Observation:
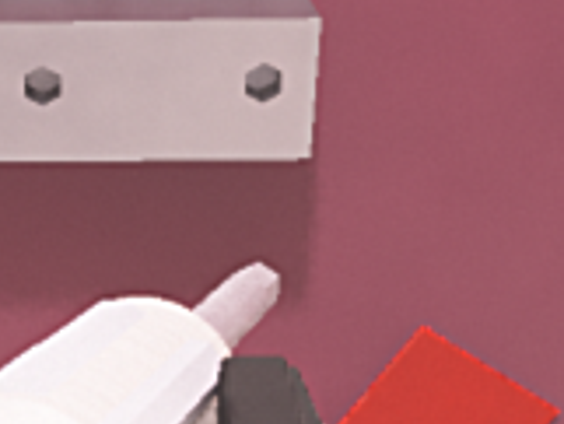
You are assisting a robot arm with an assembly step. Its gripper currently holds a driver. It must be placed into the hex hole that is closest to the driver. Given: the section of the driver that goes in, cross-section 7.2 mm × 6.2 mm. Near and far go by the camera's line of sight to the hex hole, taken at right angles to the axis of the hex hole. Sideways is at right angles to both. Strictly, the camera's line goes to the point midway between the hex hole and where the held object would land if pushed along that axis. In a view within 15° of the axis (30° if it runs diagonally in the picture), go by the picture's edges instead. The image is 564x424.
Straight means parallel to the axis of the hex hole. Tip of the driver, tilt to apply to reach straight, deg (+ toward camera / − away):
17°
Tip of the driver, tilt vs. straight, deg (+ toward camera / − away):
-17°
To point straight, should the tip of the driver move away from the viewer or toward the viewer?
toward
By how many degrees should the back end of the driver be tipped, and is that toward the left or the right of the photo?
14°, toward the right.
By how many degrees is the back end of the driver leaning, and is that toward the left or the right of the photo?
14°, toward the left.
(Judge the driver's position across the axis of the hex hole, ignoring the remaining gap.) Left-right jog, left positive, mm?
-11.3 mm
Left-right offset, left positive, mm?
11.3 mm
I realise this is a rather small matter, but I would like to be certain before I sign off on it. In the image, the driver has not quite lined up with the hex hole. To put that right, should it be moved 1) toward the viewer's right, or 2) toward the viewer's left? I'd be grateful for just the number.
1
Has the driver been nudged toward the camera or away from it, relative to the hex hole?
Away from it
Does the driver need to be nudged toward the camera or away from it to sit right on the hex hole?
Toward it
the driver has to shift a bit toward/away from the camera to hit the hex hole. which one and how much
toward, 5.5 mm
